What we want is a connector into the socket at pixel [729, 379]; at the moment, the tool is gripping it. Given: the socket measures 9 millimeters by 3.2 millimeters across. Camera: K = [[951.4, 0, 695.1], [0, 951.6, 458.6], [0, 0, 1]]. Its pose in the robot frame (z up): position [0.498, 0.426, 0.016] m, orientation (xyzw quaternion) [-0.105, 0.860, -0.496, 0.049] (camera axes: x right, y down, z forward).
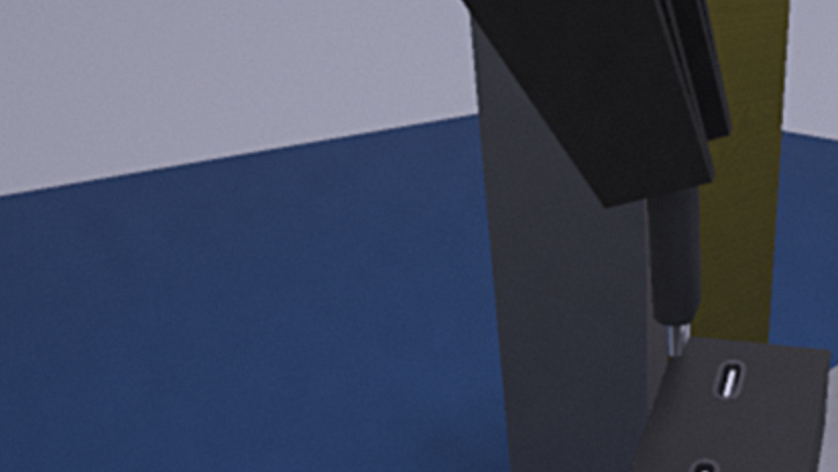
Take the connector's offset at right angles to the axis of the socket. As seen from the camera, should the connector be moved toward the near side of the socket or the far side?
near
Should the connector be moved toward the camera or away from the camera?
toward the camera
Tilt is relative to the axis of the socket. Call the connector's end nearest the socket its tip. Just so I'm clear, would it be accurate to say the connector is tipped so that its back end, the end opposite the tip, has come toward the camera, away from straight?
No
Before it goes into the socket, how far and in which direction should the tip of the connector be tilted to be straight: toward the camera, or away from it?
6° away from the camera
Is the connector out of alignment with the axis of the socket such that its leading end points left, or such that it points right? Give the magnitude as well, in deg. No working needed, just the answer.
Left, 1°
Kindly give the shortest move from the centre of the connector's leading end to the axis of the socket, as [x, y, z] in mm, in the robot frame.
[-9.8, 4.0, -1.1]
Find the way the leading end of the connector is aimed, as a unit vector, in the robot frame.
[0.00, -0.16, -0.99]
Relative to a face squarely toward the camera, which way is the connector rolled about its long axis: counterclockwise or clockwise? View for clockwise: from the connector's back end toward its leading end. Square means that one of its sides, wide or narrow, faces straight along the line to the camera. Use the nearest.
Clockwise
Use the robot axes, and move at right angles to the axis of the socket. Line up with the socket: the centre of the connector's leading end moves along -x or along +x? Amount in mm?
-x, 10 mm
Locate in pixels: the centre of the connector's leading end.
x=678, y=344
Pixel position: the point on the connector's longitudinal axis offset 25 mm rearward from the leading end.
x=673, y=210
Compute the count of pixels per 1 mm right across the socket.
5.8
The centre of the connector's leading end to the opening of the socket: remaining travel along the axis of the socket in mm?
3 mm
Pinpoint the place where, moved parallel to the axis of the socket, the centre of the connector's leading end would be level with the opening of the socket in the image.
x=679, y=358
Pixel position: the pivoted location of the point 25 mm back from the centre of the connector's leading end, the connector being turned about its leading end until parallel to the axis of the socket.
x=670, y=218
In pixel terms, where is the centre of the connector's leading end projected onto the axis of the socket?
x=729, y=366
